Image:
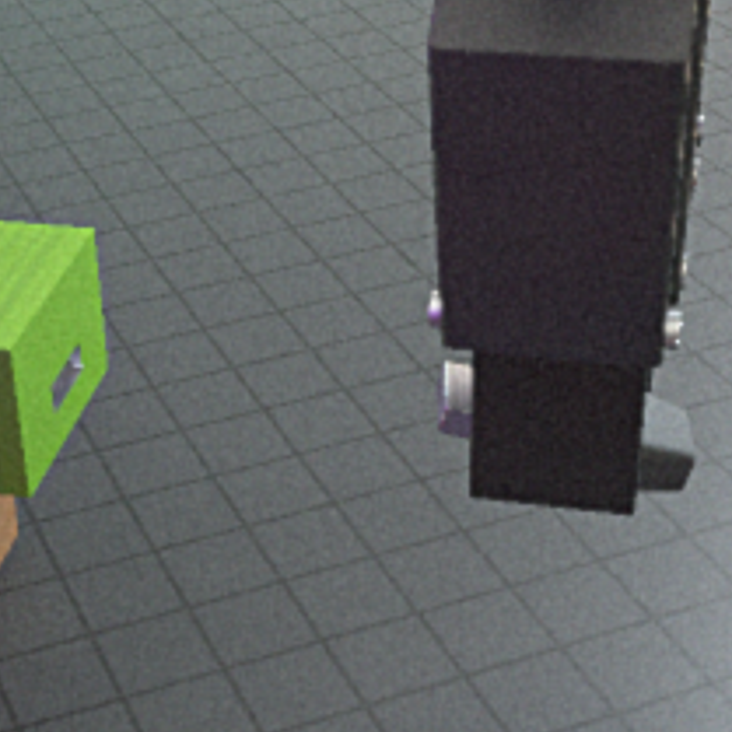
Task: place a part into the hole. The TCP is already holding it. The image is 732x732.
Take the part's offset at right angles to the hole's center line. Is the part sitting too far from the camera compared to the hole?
Yes

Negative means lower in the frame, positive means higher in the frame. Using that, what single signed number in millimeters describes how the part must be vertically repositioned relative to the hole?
-2.6 mm

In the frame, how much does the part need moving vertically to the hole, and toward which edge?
2.6 mm, toward the bottom edge

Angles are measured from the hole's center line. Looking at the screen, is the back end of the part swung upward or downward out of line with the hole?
downward

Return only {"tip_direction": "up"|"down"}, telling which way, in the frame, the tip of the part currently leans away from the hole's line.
{"tip_direction": "up"}

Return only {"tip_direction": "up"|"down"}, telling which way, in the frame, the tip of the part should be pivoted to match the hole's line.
{"tip_direction": "down"}

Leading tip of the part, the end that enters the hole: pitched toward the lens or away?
Toward the lens

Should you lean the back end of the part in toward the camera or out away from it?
toward
